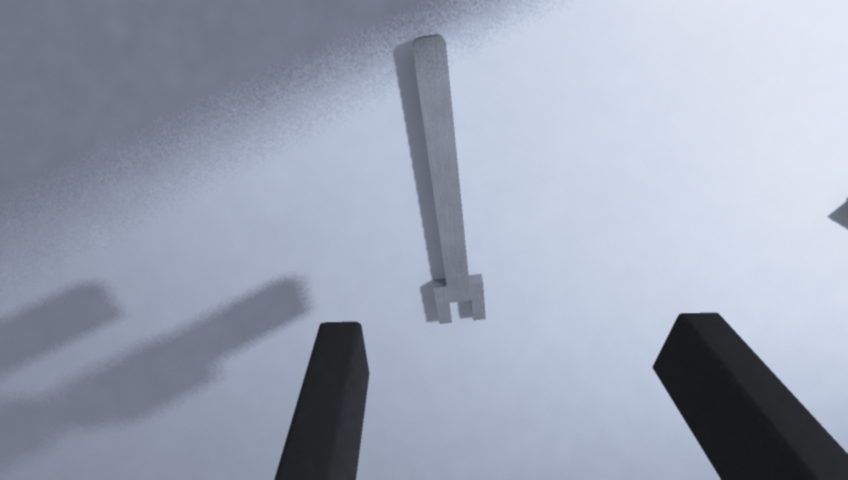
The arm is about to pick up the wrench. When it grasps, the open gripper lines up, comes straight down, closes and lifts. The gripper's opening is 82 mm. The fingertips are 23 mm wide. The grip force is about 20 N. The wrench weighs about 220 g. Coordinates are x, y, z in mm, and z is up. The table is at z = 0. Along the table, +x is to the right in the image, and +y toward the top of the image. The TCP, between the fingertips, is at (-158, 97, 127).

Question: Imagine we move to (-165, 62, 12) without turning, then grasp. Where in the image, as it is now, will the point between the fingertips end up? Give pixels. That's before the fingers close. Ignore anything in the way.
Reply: (452, 228)

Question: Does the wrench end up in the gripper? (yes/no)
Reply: no
